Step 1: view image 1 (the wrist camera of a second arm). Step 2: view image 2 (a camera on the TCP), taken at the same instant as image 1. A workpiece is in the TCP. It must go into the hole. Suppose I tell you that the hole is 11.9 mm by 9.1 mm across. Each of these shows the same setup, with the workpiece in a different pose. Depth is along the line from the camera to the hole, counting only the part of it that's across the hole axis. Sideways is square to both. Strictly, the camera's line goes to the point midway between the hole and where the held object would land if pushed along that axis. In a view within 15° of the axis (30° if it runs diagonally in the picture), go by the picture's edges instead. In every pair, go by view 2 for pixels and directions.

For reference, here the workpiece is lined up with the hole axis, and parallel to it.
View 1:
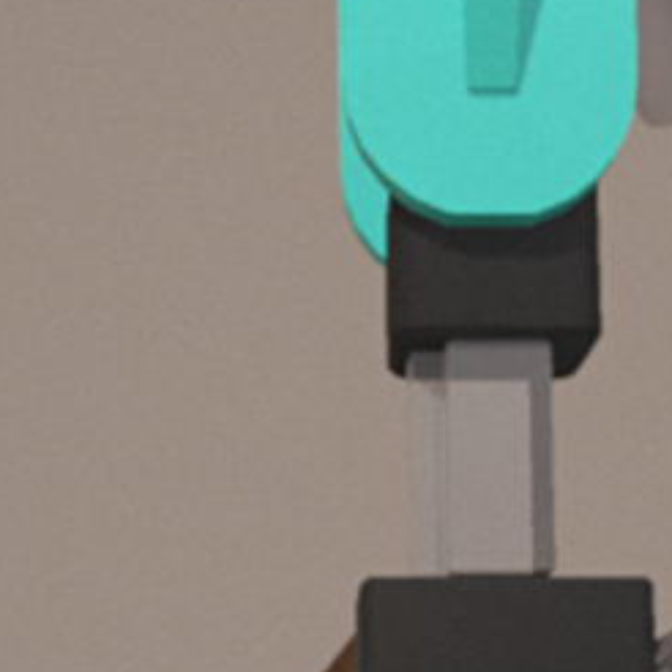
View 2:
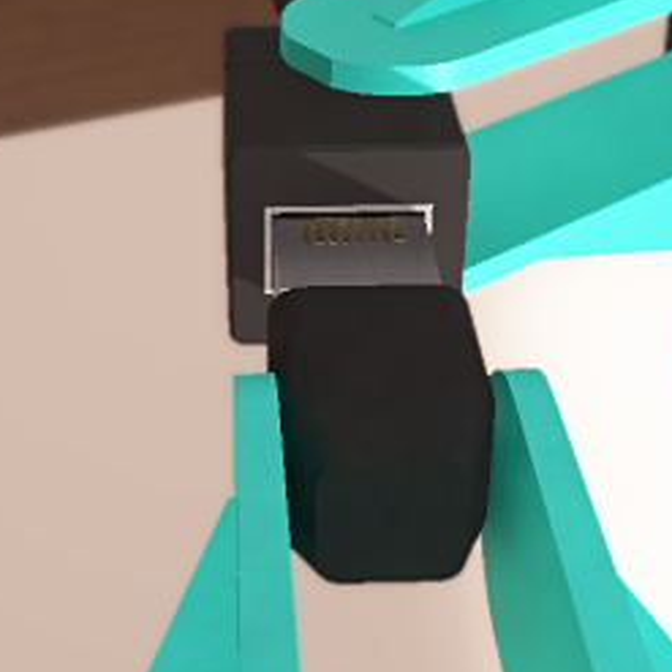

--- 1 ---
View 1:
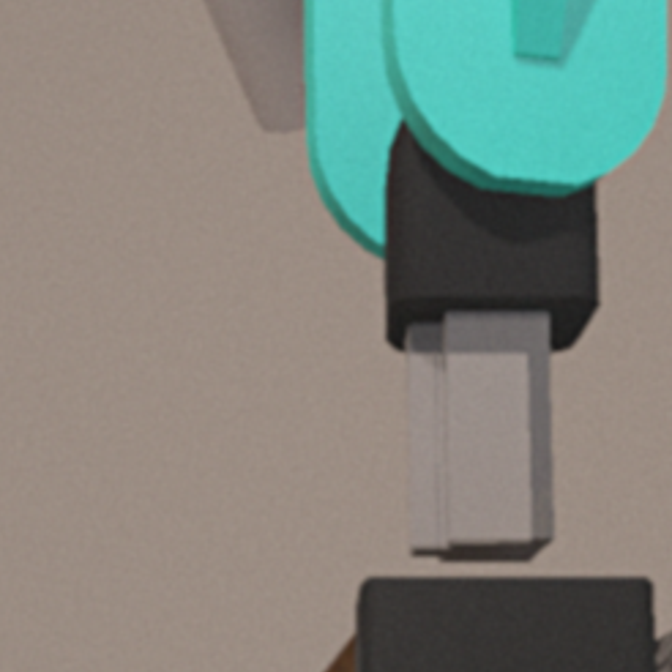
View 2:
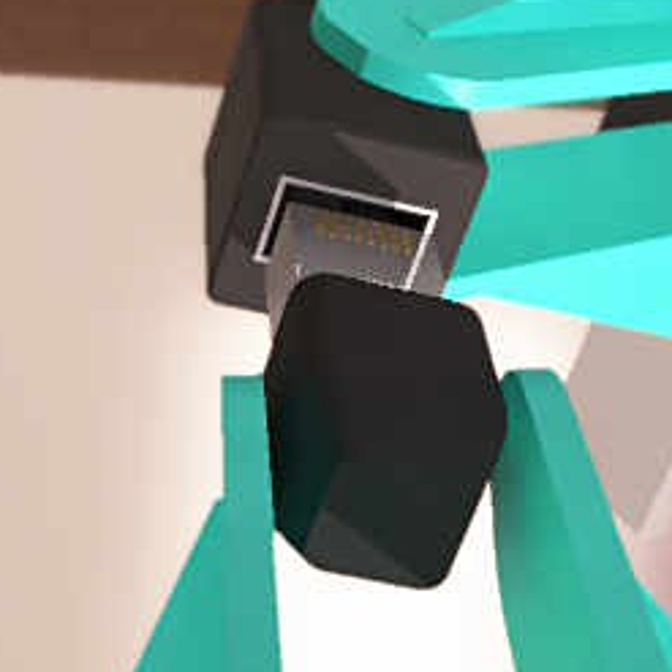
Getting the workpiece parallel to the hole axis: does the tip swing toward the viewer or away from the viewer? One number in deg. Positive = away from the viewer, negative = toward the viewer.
0.2
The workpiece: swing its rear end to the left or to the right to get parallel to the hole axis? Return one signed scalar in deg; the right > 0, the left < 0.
0.0
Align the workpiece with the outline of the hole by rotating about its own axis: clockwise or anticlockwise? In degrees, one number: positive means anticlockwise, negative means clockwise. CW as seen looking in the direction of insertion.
0.0
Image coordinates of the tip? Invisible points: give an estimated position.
[348, 252]
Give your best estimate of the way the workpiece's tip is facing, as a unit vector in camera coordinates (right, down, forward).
[-0.04, -0.47, 0.88]

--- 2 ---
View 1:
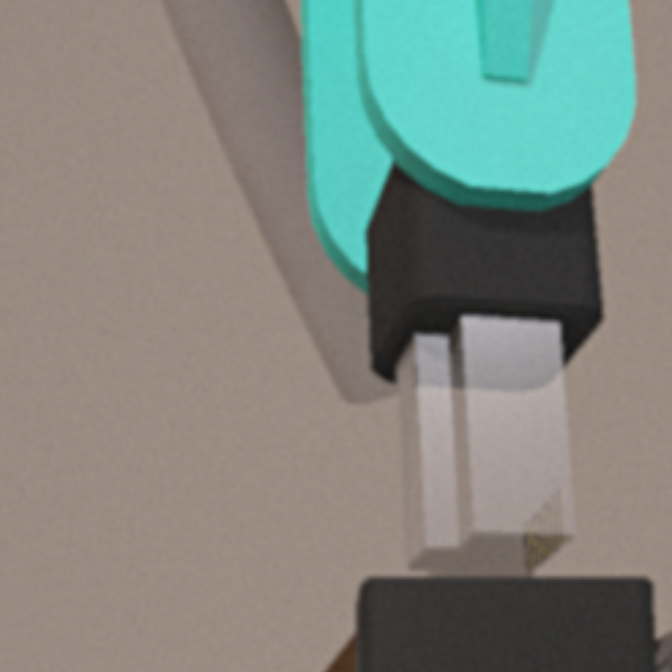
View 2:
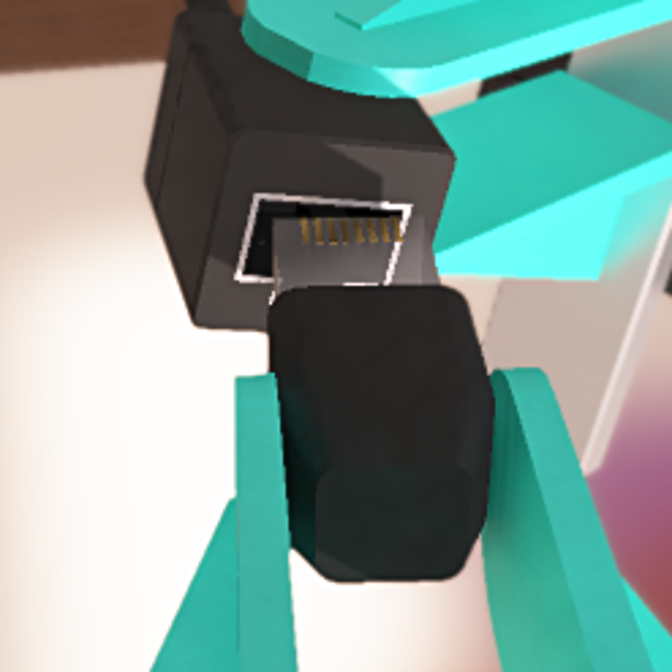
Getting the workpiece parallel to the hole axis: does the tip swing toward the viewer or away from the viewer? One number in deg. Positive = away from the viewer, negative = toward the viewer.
-4.9
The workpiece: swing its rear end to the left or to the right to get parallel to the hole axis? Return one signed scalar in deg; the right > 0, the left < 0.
9.2
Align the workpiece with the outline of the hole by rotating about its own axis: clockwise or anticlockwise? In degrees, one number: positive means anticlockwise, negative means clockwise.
-11.9
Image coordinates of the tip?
[347, 253]
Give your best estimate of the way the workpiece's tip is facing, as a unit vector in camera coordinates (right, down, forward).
[-0.04, -0.46, 0.89]

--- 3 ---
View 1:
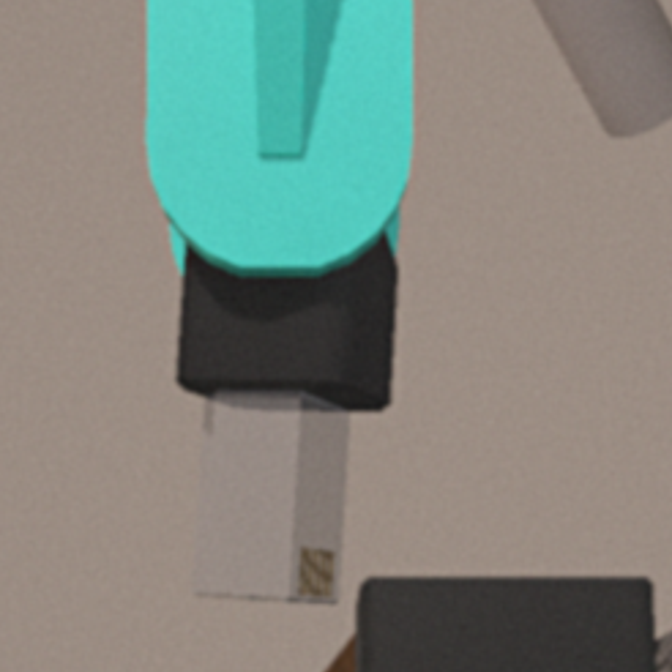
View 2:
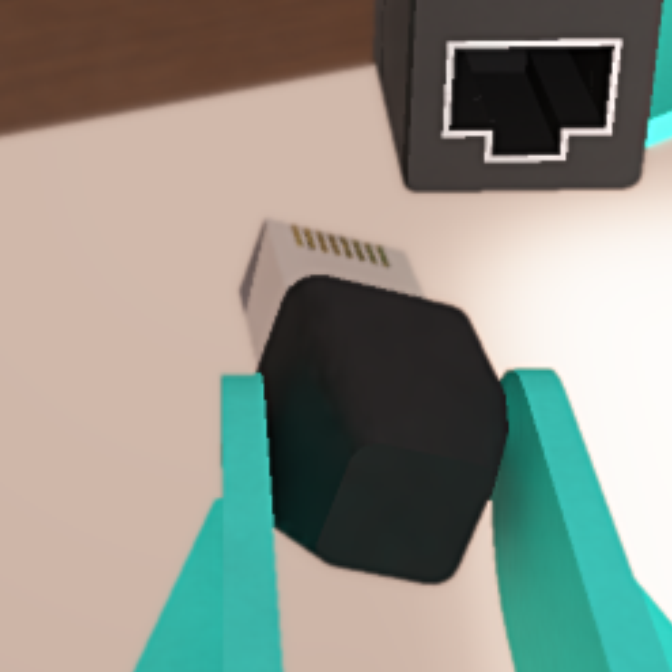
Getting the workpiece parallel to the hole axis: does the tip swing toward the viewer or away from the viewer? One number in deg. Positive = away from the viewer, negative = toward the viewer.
-2.0
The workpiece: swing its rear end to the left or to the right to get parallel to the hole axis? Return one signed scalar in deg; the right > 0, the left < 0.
-5.8
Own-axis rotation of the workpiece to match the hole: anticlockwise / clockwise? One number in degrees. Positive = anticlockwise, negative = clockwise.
18.4
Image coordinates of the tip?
[321, 269]
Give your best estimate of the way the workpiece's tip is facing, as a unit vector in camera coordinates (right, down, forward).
[-0.12, -0.40, 0.91]

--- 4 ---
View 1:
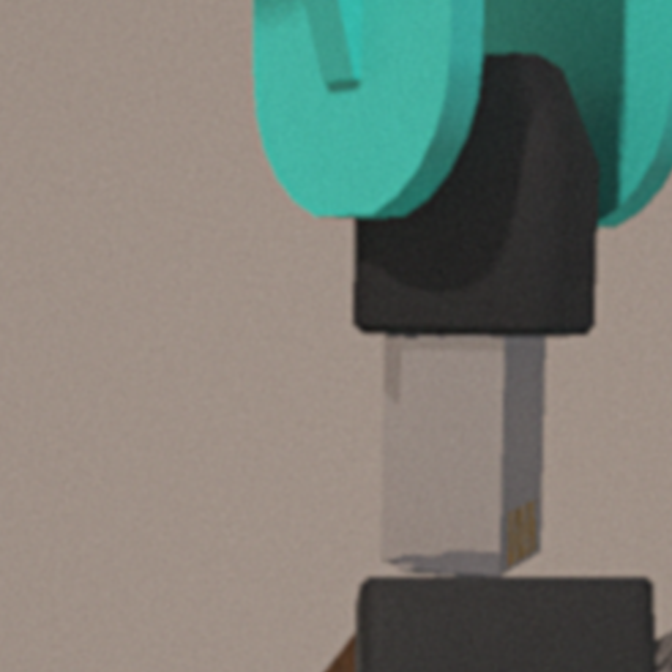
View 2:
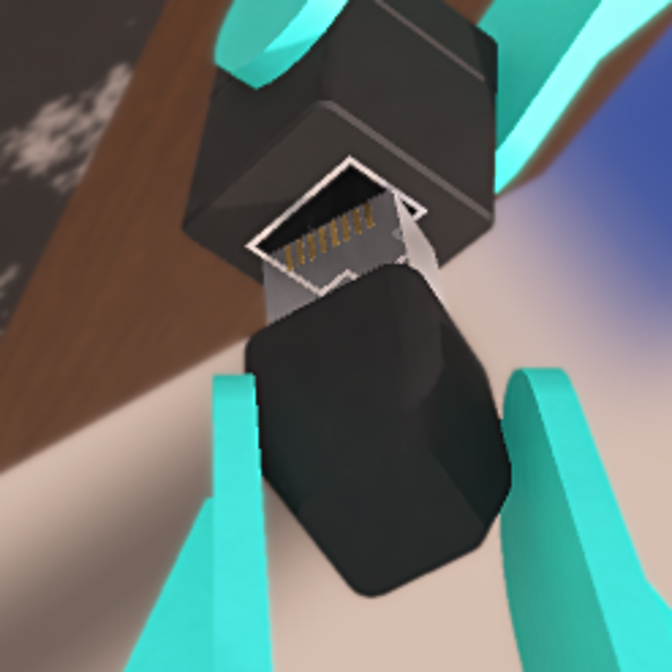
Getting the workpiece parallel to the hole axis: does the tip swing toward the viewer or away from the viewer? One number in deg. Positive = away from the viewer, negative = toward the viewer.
-12.8
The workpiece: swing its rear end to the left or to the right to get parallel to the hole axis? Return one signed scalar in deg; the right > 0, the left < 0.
-8.0
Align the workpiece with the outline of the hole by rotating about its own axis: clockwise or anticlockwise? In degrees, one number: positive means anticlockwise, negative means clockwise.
20.0
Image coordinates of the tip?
[347, 253]
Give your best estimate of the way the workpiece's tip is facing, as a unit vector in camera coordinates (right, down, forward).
[-0.04, -0.46, 0.89]
